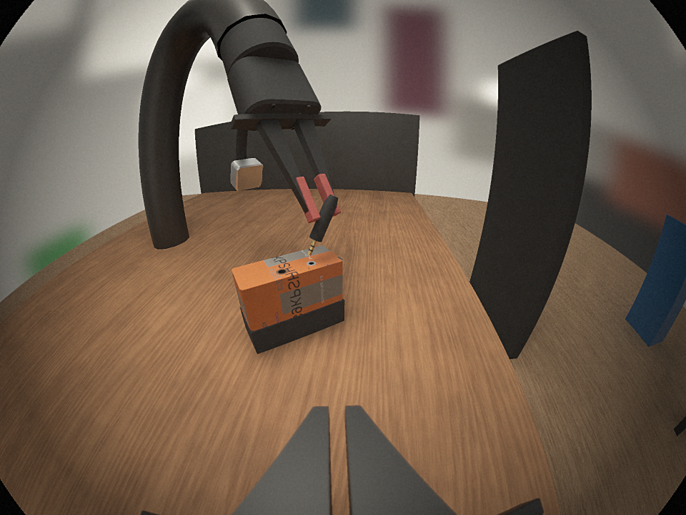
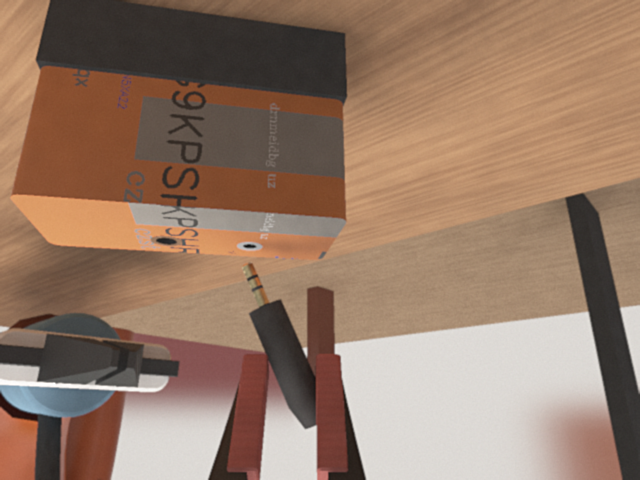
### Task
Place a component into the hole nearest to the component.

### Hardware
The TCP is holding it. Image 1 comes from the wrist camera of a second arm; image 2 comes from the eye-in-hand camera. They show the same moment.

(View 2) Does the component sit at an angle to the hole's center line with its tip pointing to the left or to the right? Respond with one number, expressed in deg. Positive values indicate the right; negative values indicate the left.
-25

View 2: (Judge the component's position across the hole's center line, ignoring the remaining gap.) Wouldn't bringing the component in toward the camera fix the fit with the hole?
No

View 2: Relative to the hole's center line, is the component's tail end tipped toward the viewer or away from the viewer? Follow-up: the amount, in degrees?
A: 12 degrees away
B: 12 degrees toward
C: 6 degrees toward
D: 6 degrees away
D

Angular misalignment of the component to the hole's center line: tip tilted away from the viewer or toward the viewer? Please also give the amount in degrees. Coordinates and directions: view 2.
6 degrees toward
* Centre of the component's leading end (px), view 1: (308, 255)
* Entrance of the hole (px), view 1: (311, 263)
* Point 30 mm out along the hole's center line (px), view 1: (309, 227)
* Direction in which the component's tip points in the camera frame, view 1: [-0.40, 0.88, 0.26]
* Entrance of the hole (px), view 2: (249, 246)
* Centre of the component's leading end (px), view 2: (246, 264)
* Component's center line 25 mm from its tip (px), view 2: (279, 341)
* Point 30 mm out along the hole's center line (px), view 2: (245, 343)
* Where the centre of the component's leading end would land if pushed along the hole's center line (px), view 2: (247, 243)
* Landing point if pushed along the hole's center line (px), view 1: (309, 262)
